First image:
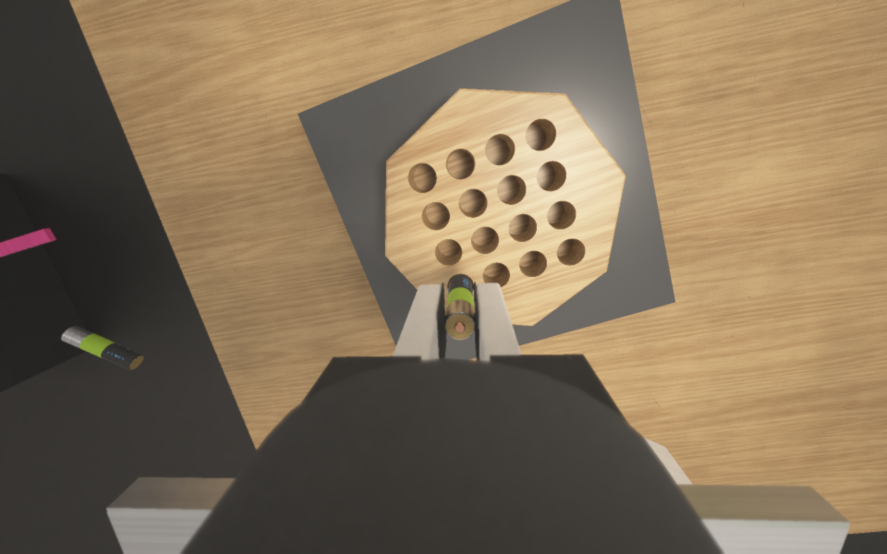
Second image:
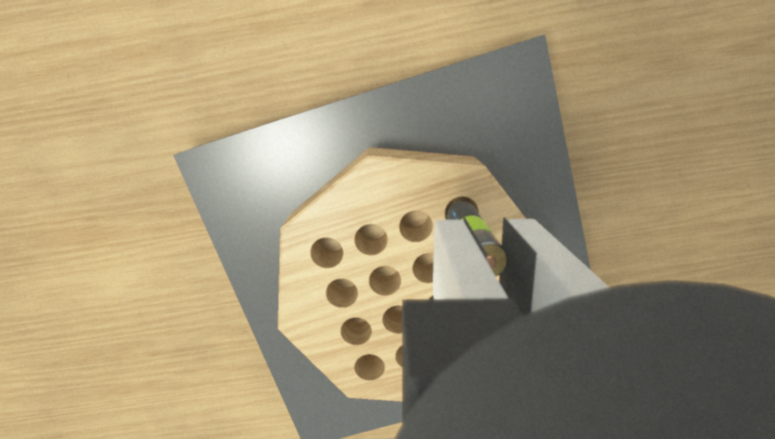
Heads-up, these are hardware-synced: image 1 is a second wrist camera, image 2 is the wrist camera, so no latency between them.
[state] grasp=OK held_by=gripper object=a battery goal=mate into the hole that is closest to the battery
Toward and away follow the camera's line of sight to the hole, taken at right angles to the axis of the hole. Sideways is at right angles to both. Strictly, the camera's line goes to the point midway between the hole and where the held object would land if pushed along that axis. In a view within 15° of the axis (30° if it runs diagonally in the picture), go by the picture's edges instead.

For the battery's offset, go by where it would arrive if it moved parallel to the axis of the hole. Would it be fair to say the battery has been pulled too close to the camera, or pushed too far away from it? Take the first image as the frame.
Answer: pulled
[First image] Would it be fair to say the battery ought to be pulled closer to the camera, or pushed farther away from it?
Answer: pushed
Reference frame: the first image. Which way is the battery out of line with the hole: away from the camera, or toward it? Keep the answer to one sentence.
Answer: It is out of line toward the camera.
